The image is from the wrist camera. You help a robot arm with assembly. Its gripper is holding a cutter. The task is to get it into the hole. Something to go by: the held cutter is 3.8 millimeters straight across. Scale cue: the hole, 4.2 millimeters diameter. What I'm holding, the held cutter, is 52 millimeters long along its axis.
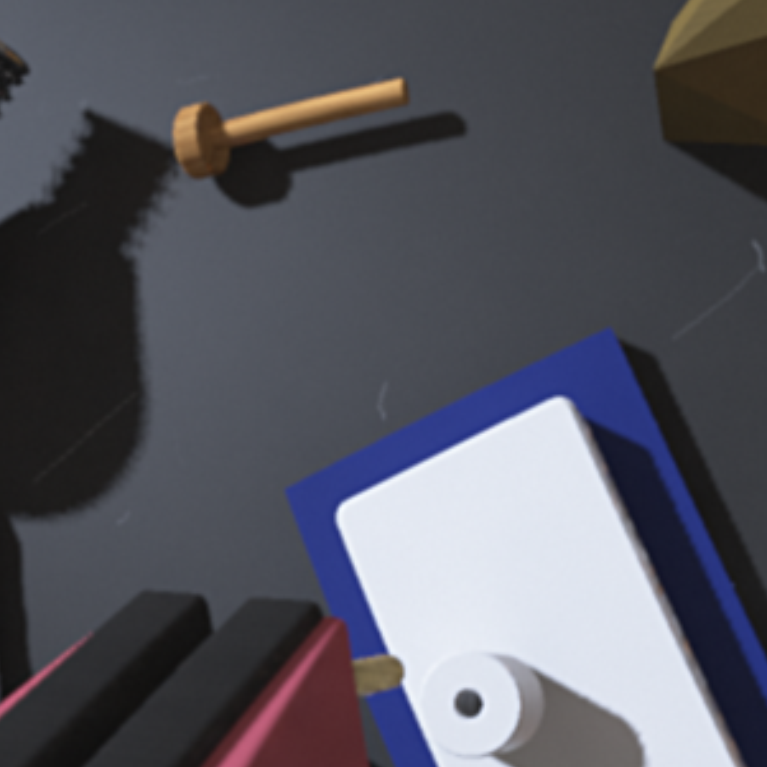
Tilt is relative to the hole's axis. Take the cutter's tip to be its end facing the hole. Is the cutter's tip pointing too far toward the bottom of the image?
No
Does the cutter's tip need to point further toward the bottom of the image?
Yes
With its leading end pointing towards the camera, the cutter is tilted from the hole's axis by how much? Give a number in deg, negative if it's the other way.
+0.3
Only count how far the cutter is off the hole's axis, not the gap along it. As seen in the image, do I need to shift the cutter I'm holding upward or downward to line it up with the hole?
downward
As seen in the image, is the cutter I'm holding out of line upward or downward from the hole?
upward
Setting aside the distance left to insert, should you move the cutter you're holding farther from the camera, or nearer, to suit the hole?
Farther
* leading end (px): [390, 671]
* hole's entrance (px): [469, 704]
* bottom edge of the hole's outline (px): [470, 718]
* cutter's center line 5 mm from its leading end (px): [374, 674]
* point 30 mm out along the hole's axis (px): [403, 709]
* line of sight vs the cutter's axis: 20.3 degrees
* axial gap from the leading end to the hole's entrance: 44 mm
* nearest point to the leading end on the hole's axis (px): [361, 712]
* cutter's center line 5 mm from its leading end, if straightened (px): [374, 670]
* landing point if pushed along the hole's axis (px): [491, 673]
